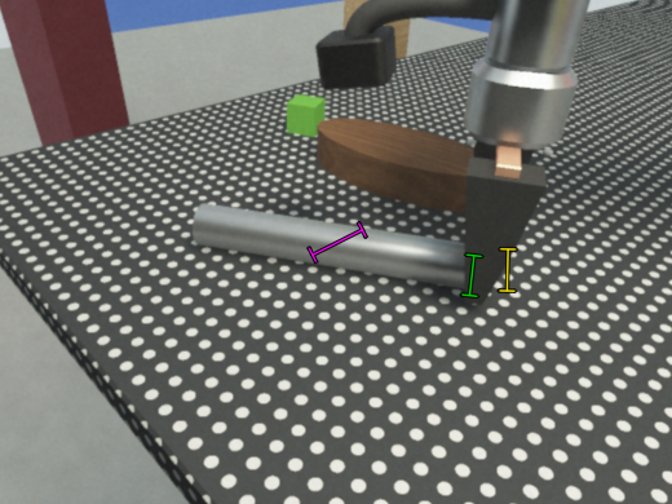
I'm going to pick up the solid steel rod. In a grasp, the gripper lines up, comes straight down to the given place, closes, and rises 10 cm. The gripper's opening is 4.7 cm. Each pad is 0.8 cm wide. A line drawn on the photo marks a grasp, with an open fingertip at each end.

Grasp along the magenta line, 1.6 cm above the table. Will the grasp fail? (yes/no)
yes
